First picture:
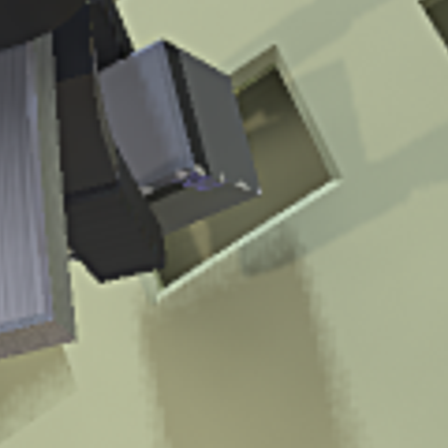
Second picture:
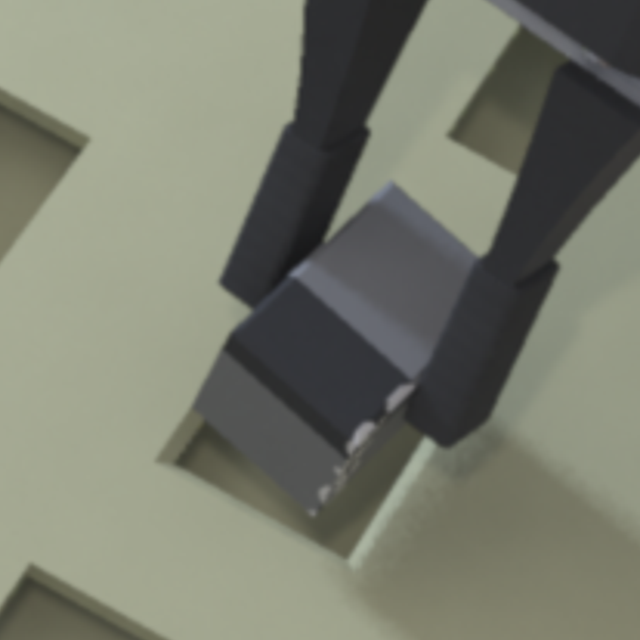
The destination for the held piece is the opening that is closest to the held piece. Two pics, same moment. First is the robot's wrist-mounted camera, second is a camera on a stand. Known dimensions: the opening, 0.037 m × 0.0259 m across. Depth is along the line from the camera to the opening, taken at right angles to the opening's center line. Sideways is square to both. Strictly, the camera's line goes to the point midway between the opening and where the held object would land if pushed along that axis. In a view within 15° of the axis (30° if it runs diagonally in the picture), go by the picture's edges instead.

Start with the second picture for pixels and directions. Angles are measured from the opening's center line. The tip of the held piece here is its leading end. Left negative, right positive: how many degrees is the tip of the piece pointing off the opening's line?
-6°

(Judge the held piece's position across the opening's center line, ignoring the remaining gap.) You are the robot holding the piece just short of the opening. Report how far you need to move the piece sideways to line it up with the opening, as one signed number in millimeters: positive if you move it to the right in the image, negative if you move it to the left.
+0.7 mm

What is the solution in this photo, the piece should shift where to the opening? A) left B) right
B

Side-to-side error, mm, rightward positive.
-0.7 mm

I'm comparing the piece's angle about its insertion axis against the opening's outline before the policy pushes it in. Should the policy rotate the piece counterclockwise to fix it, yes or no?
Yes.

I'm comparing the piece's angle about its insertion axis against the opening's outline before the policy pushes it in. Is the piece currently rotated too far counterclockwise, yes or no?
No.

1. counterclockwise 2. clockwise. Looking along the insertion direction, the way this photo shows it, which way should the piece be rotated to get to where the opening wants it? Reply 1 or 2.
1

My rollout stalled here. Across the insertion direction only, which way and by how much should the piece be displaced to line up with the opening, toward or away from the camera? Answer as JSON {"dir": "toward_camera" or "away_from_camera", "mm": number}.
{"dir": "away_from_camera", "mm": 3.6}

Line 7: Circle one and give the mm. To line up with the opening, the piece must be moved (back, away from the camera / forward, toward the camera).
Back, away from the camera, 3.6 mm

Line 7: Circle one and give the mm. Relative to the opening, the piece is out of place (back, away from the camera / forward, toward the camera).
Forward, toward the camera, 3.6 mm
